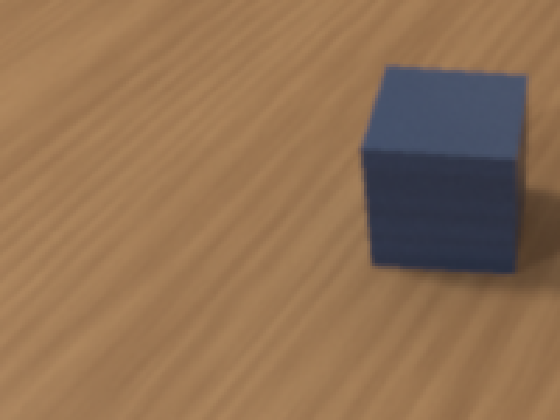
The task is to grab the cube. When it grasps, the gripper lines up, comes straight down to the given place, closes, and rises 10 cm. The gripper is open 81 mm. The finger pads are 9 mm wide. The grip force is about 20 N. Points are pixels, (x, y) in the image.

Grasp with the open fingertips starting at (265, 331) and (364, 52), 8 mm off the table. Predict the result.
The fingers miss it, and close on air.
